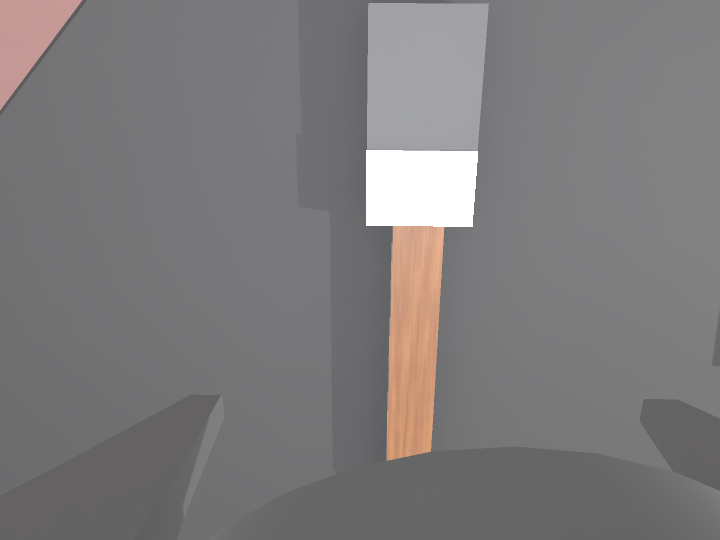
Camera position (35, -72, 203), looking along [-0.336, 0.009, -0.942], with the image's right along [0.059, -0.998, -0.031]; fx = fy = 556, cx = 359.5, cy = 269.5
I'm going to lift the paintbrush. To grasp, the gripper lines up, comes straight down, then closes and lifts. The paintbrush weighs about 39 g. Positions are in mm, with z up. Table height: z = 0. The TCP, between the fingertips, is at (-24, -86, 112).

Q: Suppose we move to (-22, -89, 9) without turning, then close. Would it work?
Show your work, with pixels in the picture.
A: Open fingertips: (304, 243) and (523, 243)
Their height above the table: 9 mm
Way in: clear.
The fingers overlap it by 3 mm from their tips.
Width at the pads: 17 mm
Once gripped, the pads press on it head-on.
Weight: about 39 g
Center of mass: (416, 244), 2 mm horizontally from the middle of where it's gripped
The pads can hold that.
Answer: Yes.

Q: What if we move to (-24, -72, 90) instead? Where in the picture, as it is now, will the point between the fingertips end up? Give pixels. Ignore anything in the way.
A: (357, 349)

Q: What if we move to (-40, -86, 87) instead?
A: (413, 407)

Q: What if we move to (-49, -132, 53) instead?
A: (555, 380)

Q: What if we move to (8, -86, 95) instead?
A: (438, 221)

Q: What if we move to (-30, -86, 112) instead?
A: (426, 438)

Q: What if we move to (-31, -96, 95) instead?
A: (464, 394)

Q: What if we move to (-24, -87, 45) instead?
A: (414, 282)

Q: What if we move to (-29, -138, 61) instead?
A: (597, 333)
